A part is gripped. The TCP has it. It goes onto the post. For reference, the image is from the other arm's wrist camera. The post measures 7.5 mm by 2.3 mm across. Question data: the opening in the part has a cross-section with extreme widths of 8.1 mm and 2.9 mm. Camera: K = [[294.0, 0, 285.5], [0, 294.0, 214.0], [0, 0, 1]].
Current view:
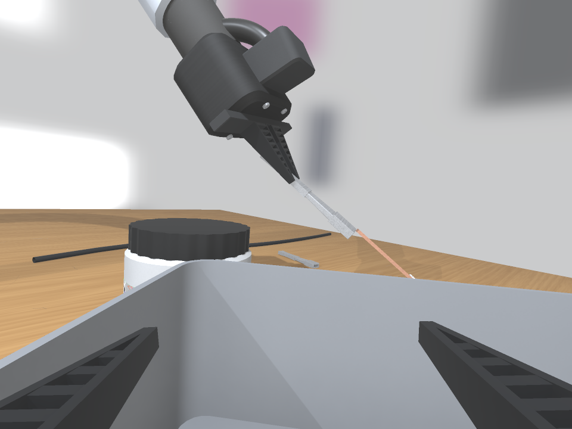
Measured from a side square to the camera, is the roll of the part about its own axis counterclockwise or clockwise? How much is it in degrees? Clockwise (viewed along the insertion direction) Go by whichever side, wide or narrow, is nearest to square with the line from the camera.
Hard to tell from this view: probably between 29.0 deg clockwise and 0.0 deg. I'd look again from closer, or from another side.

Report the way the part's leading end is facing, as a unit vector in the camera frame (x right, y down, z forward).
[0.73, 0.68, -0.11]

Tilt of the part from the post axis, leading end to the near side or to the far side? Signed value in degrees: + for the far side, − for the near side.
-5.9

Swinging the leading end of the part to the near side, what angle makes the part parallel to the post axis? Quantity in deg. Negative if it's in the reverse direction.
-5.9

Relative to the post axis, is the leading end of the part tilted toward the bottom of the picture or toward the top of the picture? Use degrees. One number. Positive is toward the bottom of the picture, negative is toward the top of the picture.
0.1

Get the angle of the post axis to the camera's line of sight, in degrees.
78.5

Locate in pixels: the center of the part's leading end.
(352, 234)

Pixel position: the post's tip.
(357, 230)

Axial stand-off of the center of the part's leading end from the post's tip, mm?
0.8 mm

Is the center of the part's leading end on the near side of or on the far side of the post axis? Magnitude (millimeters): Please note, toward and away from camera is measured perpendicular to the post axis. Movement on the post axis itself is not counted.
Can't tell exactly from this view: probably between 5.0 mm to the near side and 9.0 mm to the far side. A closer look or another angle would help.

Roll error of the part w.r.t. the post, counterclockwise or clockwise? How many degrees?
Hard to tell from this view: probably between 29.0 deg clockwise and 1.0 deg clockwise. A closer look or another angle would help.

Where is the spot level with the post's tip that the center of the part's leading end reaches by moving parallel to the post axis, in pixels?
(353, 234)

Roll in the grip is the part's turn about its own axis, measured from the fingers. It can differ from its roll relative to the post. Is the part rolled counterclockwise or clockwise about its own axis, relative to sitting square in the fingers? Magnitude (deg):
Can't tell exactly from this view: somewhere between 9.0 deg clockwise and 19.0 deg counterclockwise. I'd look again from closer, or from another side.
